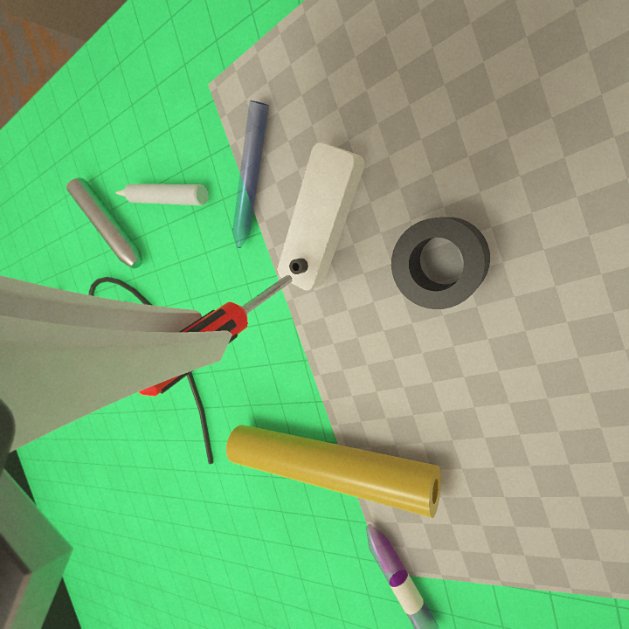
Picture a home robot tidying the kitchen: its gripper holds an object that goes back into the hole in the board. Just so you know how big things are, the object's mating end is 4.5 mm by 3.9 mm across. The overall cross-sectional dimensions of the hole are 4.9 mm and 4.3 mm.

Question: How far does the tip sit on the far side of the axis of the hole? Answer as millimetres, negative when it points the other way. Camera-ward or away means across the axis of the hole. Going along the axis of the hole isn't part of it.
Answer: -1.9

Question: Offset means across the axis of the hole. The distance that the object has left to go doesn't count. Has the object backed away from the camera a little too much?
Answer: No

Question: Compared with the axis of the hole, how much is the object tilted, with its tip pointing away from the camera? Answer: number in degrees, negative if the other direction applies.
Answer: -13

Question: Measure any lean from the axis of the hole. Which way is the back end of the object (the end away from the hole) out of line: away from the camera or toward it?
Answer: Away from the camera

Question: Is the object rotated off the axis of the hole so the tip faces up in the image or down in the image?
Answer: up

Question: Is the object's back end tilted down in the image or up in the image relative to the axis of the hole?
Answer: down

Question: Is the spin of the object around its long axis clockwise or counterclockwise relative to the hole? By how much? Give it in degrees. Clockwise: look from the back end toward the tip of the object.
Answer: Hard to tell from this view: somewhere between 21° clockwise and 14° counterclockwise. A closer look or another angle would help.

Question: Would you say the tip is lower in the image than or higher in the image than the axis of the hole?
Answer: lower

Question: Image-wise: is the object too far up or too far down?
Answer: Too far down

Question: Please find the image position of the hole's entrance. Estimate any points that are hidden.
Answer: (295, 266)

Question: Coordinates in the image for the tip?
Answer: (289, 278)

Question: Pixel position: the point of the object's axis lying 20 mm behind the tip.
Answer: (264, 296)

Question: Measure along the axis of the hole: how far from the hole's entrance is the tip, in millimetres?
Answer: 11.1 mm

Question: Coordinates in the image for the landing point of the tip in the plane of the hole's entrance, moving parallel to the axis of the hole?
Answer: (300, 275)
